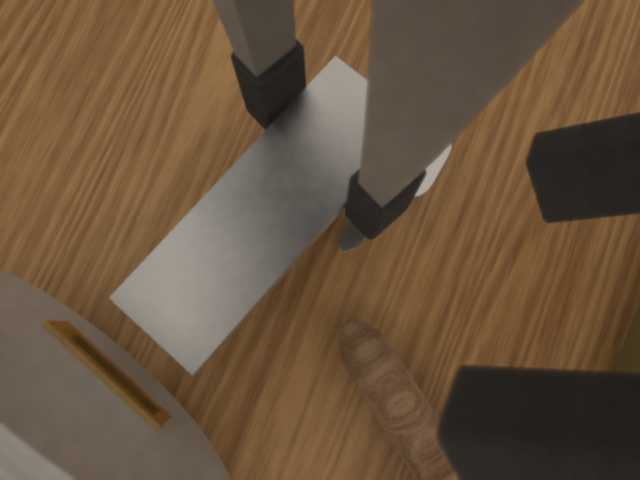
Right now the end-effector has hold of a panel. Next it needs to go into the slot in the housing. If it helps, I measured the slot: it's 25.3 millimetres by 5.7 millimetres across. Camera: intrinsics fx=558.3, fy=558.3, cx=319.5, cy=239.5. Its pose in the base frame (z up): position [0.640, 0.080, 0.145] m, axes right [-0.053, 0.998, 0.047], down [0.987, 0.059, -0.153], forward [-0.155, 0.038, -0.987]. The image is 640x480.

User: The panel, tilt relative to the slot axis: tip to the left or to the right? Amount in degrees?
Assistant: 0°
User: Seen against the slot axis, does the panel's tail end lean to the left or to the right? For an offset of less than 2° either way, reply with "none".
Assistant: none
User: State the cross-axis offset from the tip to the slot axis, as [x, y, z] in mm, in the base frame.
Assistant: [-0.4, -0.6, 5.3]
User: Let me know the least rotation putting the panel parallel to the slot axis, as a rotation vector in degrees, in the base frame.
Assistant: [0, 0, 0]
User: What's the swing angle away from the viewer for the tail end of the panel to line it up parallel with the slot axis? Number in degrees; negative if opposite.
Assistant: 0
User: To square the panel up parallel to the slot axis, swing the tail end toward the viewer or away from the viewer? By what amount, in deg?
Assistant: 0°
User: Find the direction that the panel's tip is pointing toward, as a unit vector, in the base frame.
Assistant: [0.79, -0.61, 0.00]
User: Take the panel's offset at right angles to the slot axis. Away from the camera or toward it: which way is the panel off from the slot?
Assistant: away
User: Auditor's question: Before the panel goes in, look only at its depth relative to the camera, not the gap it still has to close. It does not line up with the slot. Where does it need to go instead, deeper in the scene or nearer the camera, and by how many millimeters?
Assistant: Nearer the camera, 5.1 mm
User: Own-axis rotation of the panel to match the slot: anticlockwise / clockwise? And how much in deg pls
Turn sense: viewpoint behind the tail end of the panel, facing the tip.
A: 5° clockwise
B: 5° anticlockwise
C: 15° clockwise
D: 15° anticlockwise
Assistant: B
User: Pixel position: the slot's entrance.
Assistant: [111, 370]
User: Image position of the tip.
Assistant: [152, 337]
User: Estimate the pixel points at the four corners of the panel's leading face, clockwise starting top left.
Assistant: [108, 298], [116, 300], [197, 375], [191, 376]
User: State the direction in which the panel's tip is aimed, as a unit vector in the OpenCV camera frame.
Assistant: [-0.65, 0.74, -0.15]
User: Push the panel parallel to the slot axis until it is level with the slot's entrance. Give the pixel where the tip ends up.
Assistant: [122, 370]
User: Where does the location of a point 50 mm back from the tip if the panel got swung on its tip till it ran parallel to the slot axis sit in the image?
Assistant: [306, 169]
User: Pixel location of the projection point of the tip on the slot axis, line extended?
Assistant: [144, 335]
